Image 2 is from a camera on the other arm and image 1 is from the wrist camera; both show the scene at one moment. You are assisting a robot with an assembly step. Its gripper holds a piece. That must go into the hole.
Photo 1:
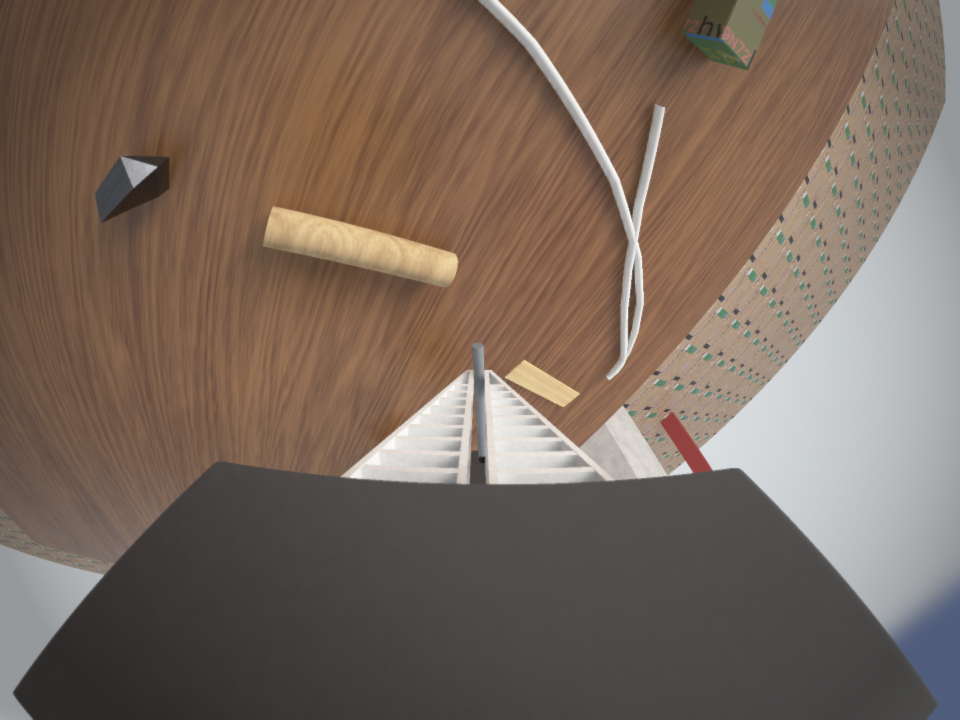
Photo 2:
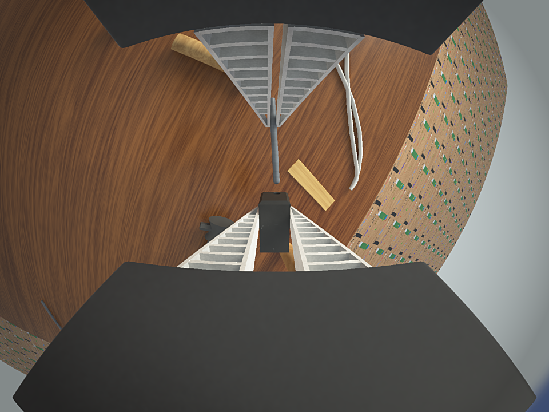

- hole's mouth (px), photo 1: [482, 458]
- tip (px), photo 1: [482, 455]
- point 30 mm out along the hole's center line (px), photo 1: [484, 418]
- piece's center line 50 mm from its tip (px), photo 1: [478, 367]
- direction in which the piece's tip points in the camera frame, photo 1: [0.04, 0.85, 0.53]
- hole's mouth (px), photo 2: [276, 193]
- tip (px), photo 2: [276, 184]
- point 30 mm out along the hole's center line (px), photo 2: [276, 150]
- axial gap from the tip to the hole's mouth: 7.4 mm
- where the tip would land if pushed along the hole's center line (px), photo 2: [276, 194]
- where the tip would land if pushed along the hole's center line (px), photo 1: [482, 464]

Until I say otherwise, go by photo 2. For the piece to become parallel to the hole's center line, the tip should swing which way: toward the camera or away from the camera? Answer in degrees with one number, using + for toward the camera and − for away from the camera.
-7

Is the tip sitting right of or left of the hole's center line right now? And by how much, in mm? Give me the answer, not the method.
left, 0.1 mm

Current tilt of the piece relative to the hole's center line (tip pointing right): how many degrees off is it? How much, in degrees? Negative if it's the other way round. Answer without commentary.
3

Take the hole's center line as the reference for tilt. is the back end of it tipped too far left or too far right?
left

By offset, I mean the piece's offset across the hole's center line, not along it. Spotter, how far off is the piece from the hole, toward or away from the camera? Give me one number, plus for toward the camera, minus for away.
+3.4 mm

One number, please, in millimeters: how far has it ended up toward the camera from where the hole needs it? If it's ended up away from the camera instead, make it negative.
+3.4 mm

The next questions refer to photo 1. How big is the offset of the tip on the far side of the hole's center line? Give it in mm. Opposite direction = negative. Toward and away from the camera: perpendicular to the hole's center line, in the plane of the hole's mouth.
-3.4

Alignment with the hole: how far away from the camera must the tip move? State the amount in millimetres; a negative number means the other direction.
3.4
